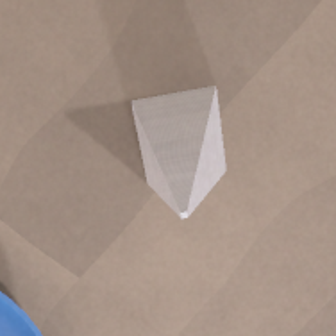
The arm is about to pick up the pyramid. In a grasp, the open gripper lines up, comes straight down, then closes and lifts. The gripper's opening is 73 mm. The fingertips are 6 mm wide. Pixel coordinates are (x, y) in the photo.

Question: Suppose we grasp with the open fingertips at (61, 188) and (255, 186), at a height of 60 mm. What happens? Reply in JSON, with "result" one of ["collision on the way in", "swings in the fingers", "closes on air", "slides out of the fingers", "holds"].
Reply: {"result": "holds"}
